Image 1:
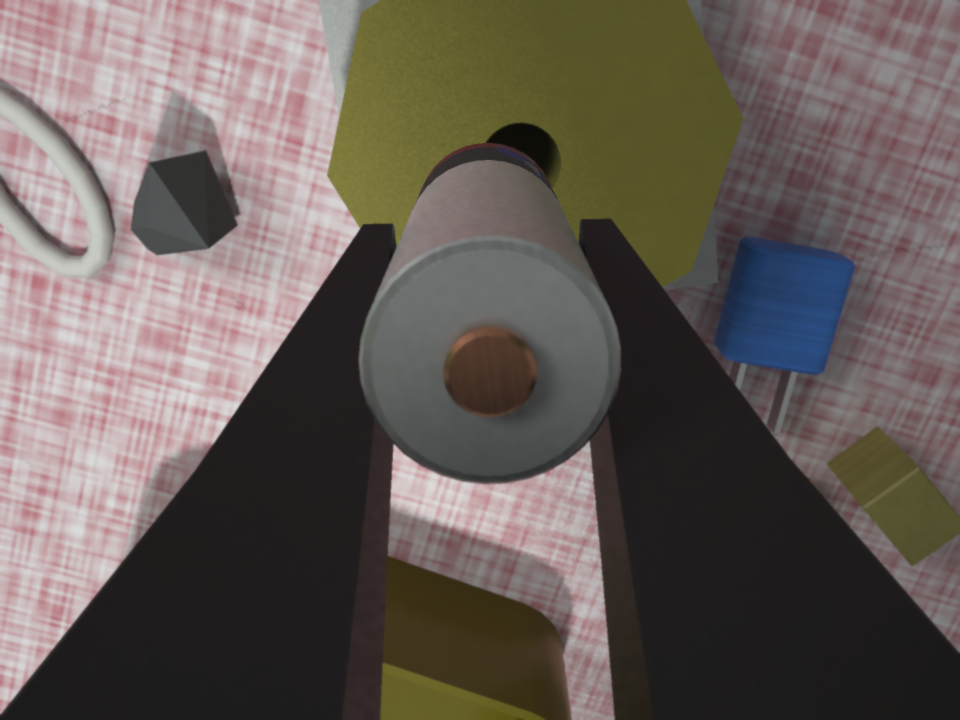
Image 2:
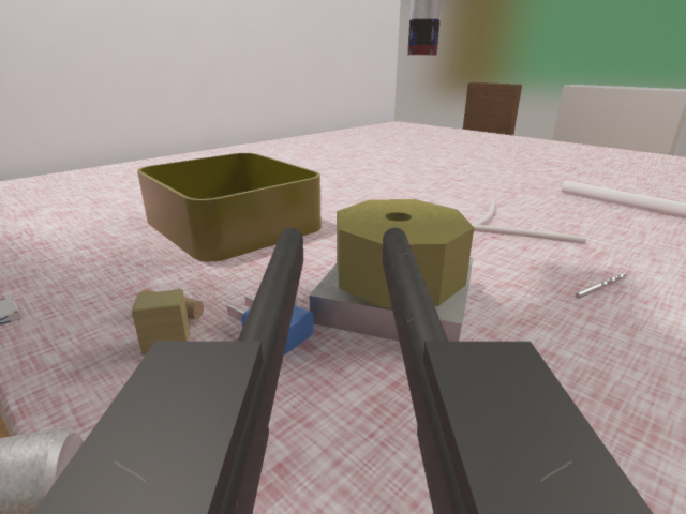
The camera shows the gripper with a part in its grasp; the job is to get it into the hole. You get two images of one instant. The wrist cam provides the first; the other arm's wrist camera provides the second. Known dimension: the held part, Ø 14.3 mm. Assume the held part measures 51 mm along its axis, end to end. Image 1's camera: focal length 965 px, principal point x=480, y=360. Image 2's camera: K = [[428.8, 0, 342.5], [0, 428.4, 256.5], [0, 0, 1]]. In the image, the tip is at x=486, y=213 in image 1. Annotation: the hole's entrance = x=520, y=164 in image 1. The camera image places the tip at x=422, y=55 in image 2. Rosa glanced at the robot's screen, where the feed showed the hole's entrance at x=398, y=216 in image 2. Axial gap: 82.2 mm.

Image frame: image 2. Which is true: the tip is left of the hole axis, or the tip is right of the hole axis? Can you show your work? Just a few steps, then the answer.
Tip at x=422, y=55, hole at x=398, y=216
Gap along the axis ≈ 82.2 mm
Pushed straight in, it lands at x=410, y=214
Its miss has a component of 11.7 px right
Scale that way ≈ 1.78 px/mm
Offset = 11.7 / 1.78 = 6.6 mm
Answer: right
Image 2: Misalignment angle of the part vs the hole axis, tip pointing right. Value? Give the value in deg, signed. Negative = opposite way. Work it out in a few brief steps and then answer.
Tip at x=422, y=55
20 mm back along its center line: x=425, y=8
If it were straight, that would be at x=425, y=8
The difference has a component of 0.0 px left
At about 2.16 px/mm, that's 0.0 / 2.16 = 0.0 mm
Its back end leans asin(0.0 / 20) = 0° that way
Answer: 0
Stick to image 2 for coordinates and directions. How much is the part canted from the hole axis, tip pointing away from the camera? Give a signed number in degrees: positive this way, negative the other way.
0
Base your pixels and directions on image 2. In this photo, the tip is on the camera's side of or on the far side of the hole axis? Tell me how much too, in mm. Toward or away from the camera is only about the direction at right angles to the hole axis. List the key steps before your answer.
Tip at x=422, y=55, hole at x=398, y=216
Gap along the axis ≈ 82.2 mm
Pushed straight in, it lands at x=410, y=214
Its miss has a component of 2.7 px away from the camera
Scale that way ≈ 0.59 px/mm
Offset = 2.7 / 0.59 = 4.6 mm
Answer: far side, 4.6 mm
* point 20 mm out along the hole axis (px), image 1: x=524, y=178
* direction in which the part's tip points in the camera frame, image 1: [0.00, -0.31, 0.95]
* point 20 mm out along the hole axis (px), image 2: x=400, y=181
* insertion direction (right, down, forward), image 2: [0.00, 0.91, 0.42]
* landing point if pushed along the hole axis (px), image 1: x=485, y=138
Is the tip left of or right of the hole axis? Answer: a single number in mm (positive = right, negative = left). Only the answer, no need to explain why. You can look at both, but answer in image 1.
-6.5
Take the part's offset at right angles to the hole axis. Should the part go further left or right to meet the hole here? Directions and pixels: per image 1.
right
